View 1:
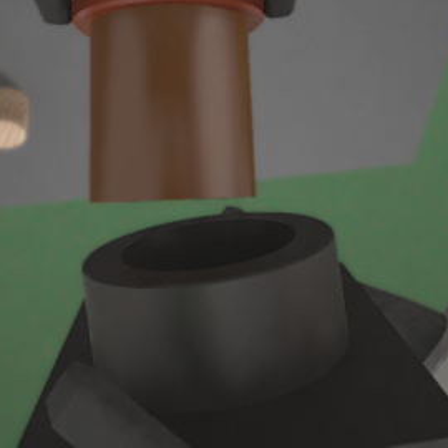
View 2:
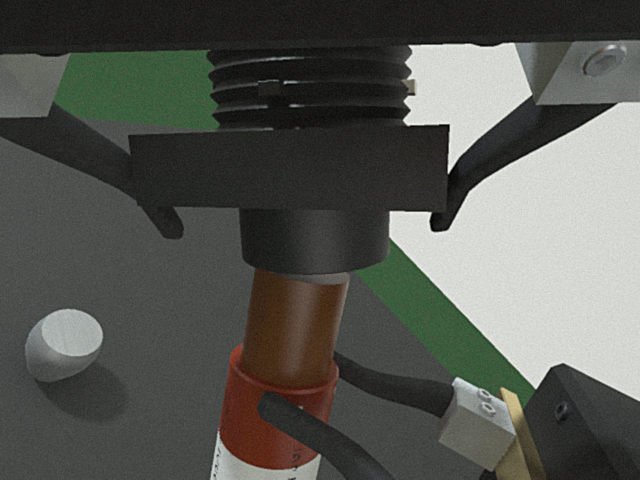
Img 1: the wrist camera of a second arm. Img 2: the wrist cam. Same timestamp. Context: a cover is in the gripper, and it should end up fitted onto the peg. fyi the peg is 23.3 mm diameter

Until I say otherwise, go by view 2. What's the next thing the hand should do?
Tilt the cover's tail end 12° right and 3° away from the camera, pivoting on its leading end. Shift the cover 2.2 mm left and 5.3 mm away from the camera. Then push it straight on.
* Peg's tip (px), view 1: (173, 200)
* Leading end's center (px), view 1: (207, 242)
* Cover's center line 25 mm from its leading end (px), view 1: (232, 429)
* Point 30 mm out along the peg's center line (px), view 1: (179, 435)
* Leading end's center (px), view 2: (316, 252)
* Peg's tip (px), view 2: (303, 268)
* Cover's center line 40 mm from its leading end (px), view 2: (310, 67)
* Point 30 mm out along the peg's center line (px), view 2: (326, 145)
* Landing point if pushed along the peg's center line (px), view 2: (311, 275)
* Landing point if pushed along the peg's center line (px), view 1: (206, 198)
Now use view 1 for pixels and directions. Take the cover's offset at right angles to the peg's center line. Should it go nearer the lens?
No
